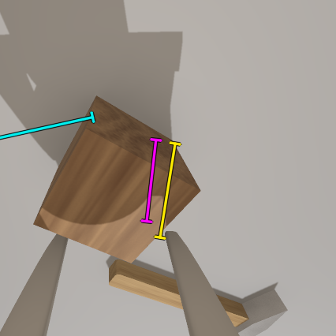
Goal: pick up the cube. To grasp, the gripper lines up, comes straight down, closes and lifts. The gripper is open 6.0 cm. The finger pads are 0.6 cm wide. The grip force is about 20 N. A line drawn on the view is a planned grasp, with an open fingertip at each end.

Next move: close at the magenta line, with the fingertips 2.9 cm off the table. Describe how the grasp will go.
It slips out as the fingers close.
